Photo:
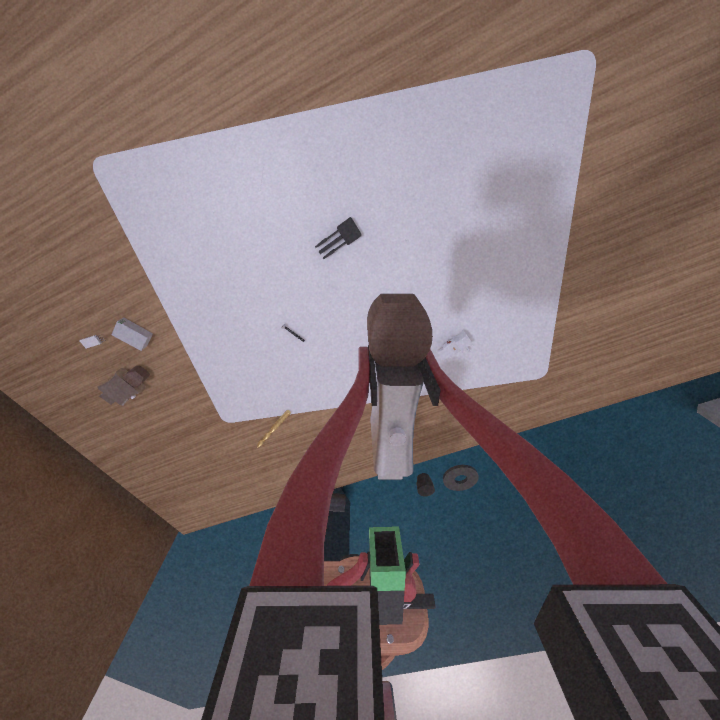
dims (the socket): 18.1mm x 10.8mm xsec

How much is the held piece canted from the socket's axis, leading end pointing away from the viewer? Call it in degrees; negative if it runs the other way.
3.6
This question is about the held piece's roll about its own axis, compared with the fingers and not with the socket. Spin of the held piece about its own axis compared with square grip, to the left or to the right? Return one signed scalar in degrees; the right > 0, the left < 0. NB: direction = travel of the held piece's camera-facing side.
0.0
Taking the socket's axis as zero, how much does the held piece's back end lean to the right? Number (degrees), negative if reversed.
2.0
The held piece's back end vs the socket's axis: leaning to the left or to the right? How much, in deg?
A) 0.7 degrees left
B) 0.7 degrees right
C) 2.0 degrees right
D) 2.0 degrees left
C
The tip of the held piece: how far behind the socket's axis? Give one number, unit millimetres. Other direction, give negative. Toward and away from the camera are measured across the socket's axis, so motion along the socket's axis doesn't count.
0.2
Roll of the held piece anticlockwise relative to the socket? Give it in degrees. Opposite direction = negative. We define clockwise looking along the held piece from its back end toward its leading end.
-0.4
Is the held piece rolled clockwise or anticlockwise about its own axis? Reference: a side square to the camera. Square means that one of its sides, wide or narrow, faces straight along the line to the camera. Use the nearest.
anticlockwise
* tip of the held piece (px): (388, 464)
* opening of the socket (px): (386, 547)
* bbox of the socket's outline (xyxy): [374, 530, 399, 566]
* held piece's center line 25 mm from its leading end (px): (391, 416)
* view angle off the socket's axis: 36.0 degrees
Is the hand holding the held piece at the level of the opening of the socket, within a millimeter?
no
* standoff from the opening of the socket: 51.6 mm
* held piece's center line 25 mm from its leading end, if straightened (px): (389, 414)
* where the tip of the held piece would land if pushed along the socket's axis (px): (386, 547)
